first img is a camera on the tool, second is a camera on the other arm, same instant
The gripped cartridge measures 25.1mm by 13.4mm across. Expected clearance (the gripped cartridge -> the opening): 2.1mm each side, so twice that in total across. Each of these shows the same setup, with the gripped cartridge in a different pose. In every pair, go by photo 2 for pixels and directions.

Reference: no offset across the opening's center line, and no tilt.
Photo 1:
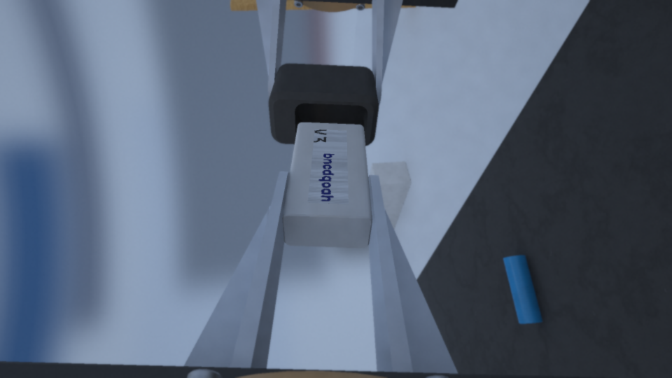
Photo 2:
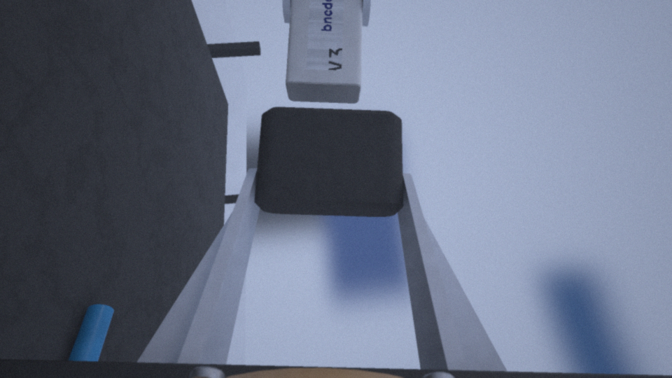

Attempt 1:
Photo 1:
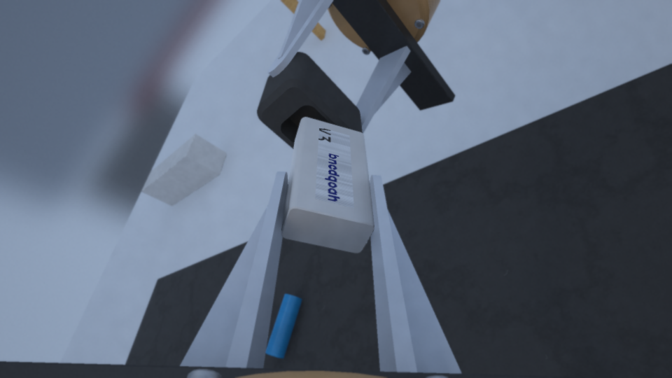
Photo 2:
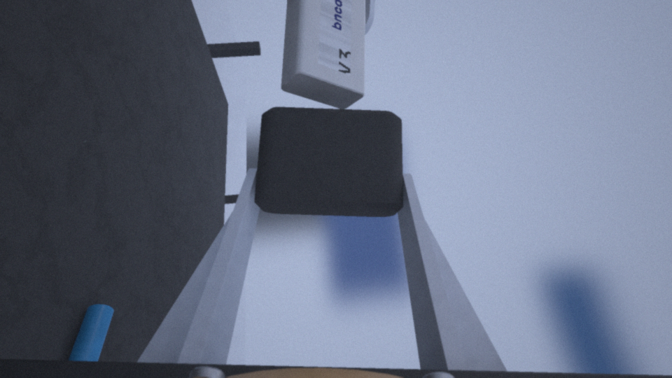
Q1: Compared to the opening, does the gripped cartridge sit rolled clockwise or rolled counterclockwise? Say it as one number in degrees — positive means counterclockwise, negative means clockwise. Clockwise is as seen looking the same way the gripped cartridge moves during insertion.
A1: +30
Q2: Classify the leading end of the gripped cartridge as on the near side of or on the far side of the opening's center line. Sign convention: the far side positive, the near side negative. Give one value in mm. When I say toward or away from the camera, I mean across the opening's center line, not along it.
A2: -6.7
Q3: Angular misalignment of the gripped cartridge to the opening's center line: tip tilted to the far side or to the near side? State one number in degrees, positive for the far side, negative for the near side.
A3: 0
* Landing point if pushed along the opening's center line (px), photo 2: [322, 113]
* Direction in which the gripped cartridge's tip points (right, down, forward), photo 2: [-0.03, 0.97, -0.24]
